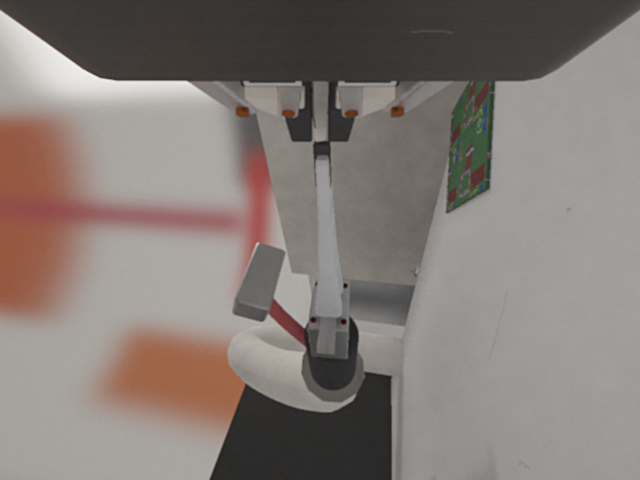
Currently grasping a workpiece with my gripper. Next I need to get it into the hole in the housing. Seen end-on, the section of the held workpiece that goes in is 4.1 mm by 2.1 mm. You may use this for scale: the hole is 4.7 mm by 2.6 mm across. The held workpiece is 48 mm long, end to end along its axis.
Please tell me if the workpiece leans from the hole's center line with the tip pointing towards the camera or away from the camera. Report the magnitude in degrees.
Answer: 0°
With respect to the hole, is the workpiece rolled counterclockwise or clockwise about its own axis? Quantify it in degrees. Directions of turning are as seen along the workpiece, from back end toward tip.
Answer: Hard to tell from this view: probably between 4° counterclockwise and 56° counterclockwise. I'd look again from closer, or from another side.
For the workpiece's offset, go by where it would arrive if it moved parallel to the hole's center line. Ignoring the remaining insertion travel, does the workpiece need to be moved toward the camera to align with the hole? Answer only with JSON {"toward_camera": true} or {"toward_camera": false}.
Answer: {"toward_camera": false}
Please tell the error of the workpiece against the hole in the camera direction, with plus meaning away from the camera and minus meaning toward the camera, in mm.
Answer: -4.6 mm
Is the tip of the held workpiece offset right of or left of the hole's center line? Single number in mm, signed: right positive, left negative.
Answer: -0.8
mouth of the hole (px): (321, 142)
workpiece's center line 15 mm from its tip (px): (319, 104)
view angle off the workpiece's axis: 68°
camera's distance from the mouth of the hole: 13.2 cm
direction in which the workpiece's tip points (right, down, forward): [0.00, 0.73, 0.68]
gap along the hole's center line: 3.1 mm
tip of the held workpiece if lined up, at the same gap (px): (321, 136)
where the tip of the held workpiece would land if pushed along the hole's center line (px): (320, 147)
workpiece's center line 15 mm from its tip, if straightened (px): (317, 104)
